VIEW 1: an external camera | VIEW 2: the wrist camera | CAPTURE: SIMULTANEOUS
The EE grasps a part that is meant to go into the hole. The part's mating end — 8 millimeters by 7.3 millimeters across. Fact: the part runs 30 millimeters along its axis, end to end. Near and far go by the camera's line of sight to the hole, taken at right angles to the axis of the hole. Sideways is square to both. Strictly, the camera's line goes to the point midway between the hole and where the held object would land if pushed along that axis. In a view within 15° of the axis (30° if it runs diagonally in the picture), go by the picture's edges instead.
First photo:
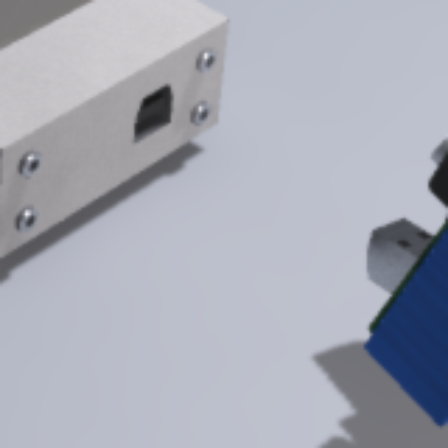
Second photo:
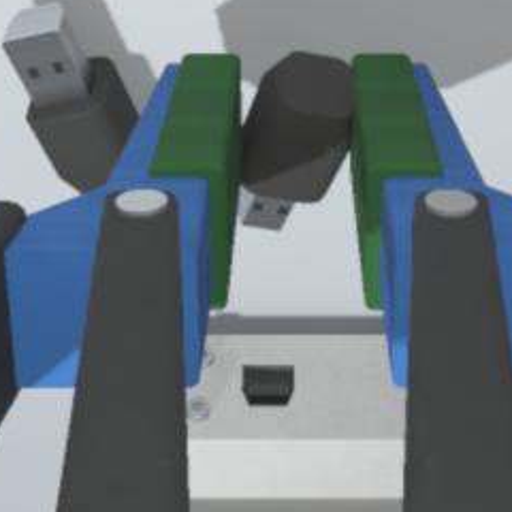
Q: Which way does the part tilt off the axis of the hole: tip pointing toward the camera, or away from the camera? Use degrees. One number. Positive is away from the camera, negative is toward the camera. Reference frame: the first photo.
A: 19
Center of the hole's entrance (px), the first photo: x=154, y=112
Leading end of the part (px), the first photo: x=388, y=246
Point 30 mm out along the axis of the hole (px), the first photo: x=310, y=205
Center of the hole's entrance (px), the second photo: x=268, y=385
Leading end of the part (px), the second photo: x=261, y=206
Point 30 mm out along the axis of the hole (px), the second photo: x=265, y=265
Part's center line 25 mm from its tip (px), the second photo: x=309, y=105
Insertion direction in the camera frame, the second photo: [0.00, 0.78, 0.63]
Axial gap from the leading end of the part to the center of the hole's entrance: 43.4 mm
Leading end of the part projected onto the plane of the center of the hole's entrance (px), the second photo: x=266, y=390
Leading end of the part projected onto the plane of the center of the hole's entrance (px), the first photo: x=155, y=107

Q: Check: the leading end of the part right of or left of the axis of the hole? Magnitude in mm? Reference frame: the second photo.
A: Left, 0.3 mm
